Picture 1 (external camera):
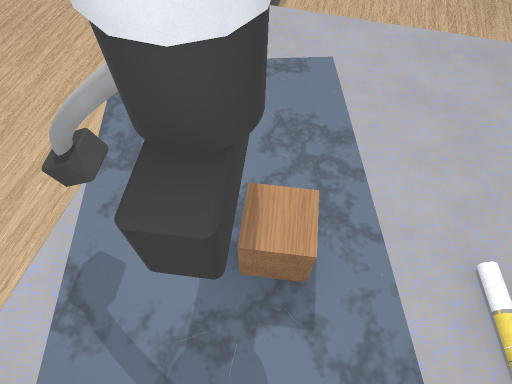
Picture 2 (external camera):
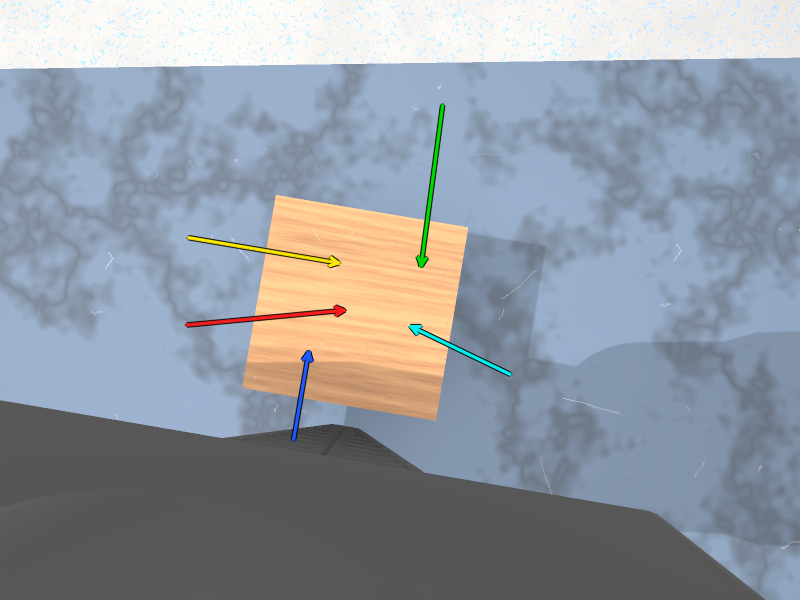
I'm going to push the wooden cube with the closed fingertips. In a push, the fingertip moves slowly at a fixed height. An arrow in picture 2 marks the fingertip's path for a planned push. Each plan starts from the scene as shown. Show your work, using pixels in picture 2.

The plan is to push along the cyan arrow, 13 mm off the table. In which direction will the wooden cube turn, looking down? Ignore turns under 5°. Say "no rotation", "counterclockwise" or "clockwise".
Center of mass: (362, 307)
Path: (509, 374) to (411, 326)
Looking along the push, its line passes 1 mm right of the center of mass.
That leaves almost no lever to turn it.
Answer: no rotation

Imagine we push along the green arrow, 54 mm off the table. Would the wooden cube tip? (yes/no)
Center of mass: (362, 307)
Path: (442, 105) to (421, 265)
The push is 54 mm up, and the edge of the base is 32 mm past the center of mass.
Tipping takes table friction over about 0.6, and most tables have less.
Answer: no

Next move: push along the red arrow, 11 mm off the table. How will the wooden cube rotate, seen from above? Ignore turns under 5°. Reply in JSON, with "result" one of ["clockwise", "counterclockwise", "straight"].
Center of mass: (362, 307)
Path: (187, 325) to (344, 310)
The line of the push goes through the center of mass.
That leaves almost no lever to turn it.
Answer: {"result": "straight"}
